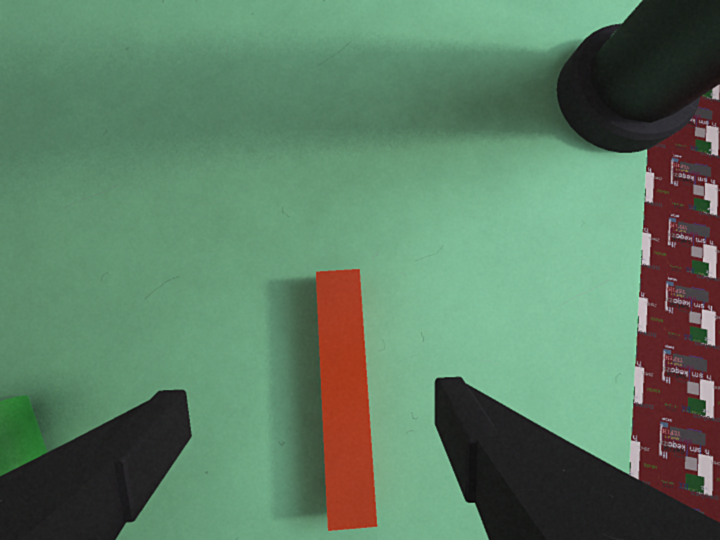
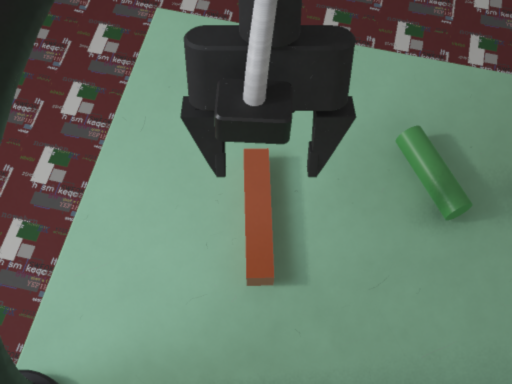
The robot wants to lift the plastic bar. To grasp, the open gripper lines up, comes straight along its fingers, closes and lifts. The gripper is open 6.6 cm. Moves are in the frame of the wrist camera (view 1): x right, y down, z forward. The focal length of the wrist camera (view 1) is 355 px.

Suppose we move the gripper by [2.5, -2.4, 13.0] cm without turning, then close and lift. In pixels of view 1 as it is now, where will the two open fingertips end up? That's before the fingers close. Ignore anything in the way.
[327, 292] and [430, 288]

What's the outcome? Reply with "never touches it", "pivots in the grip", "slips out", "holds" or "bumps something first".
bumps something first
